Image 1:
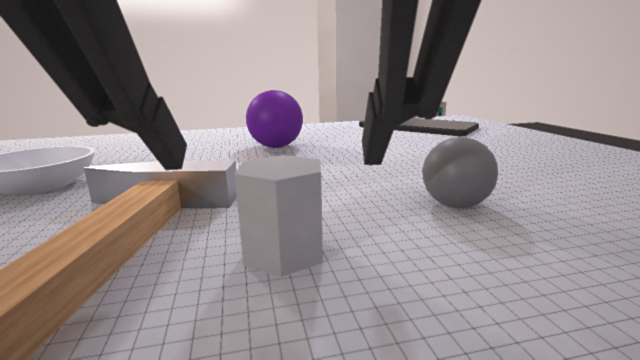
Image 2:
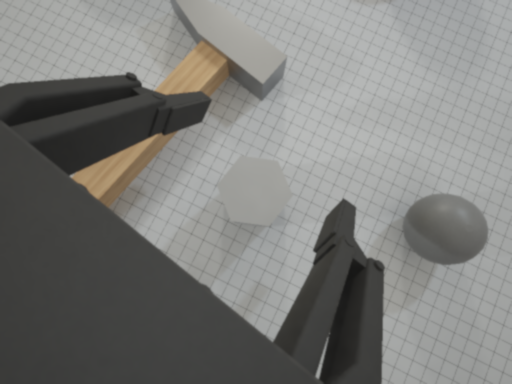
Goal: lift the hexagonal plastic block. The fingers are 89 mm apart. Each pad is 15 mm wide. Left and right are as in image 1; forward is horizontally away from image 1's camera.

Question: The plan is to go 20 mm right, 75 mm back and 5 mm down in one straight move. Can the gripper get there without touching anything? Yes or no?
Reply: Yes
